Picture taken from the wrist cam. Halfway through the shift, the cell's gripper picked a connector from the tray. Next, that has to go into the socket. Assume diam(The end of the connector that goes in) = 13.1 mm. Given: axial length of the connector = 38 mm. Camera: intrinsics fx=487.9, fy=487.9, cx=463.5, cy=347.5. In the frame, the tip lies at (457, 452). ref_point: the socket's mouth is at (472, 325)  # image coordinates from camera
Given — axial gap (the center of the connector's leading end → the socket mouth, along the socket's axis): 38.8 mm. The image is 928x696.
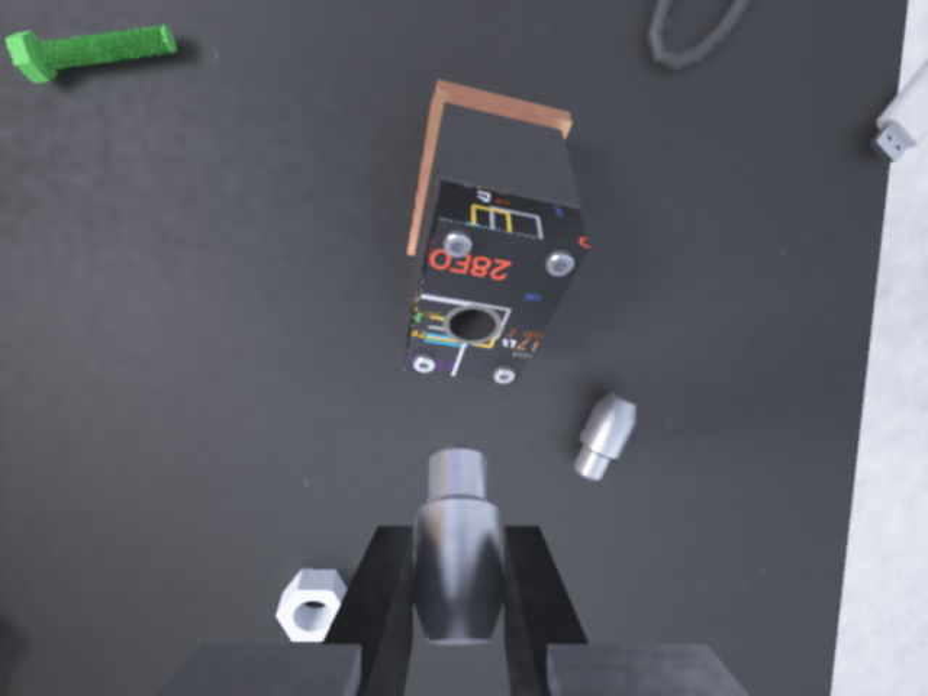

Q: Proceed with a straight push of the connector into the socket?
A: No. Swing the connector's rear end 4° towards the camera, pivoting on its tip. Shift the connector 0.0037 m right and 0.0015 m towards the camera. Then push it straight in.
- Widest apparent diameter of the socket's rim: 47 px
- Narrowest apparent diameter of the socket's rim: 32 px
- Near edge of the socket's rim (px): (472, 308)
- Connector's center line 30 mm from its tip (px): (458, 594)
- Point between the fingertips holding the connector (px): (458, 578)
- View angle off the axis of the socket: 48°
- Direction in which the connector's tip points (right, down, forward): [-0.01, -0.81, 0.58]
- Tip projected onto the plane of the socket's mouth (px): (459, 328)
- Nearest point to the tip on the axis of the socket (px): (473, 449)
